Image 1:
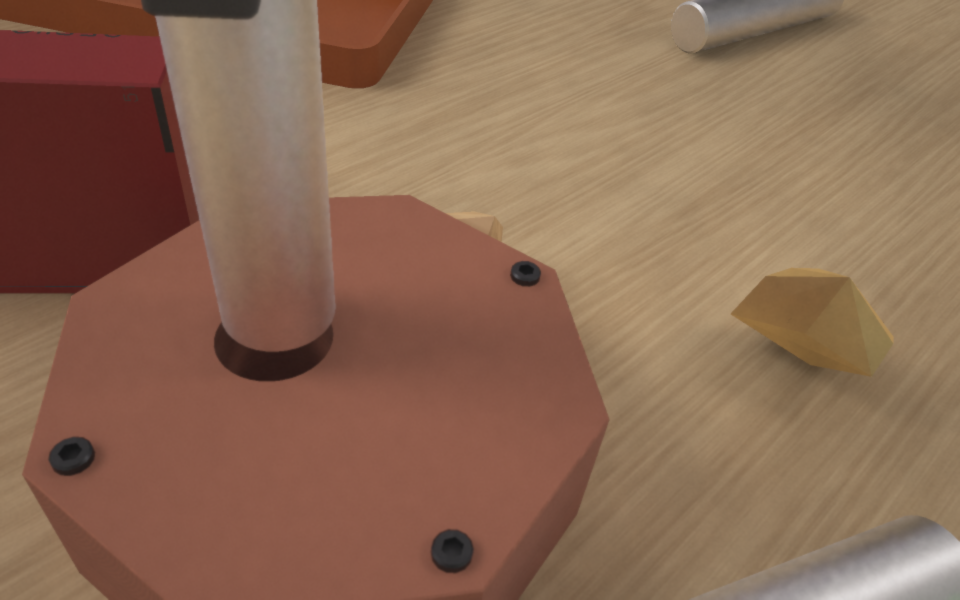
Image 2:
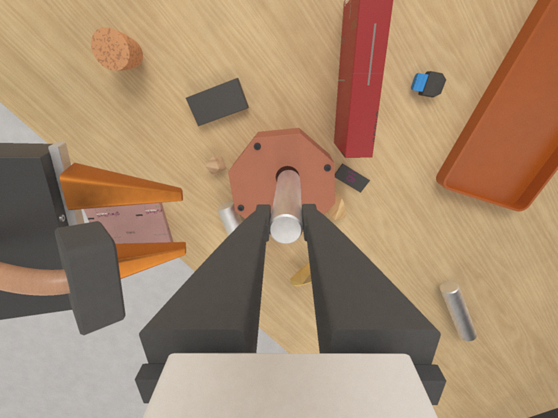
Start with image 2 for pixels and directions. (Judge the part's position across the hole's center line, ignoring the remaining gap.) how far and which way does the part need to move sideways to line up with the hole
1.3 mm left

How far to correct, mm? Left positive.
1.3 mm

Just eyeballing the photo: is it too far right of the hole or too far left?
It's too far right.

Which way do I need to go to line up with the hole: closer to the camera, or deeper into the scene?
Closer to the camera.

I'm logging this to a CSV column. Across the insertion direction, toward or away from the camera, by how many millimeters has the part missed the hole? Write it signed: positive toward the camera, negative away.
-1.3
